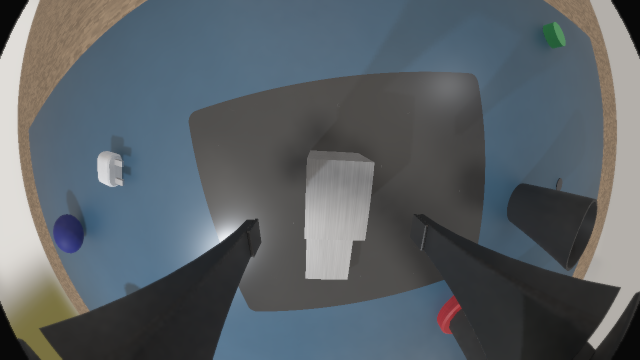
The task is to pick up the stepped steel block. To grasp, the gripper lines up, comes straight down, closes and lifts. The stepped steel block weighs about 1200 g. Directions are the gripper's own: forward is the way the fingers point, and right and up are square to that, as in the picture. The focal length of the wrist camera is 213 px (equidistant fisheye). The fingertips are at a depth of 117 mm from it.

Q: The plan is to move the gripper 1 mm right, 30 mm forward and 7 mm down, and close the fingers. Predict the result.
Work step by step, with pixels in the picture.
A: Open fingertips: (272, 220) and (395, 216)
Their height above the table: 39 mm
Way in: clear.
The fingers overlap it by 14 mm from their tips.
Width at the pads: 41 mm
Once gripped, the pads press on it head-on.
Weight: about 1200 g
Center of mass: (333, 207), 4 mm horizontally from the middle of where it's gripped
The pads can hold that.
Answer: It's held firmly, and lifts cleanly.

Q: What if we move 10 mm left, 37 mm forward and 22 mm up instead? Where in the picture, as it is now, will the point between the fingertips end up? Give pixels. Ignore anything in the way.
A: (319, 177)

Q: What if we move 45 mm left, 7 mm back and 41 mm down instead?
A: (265, 291)
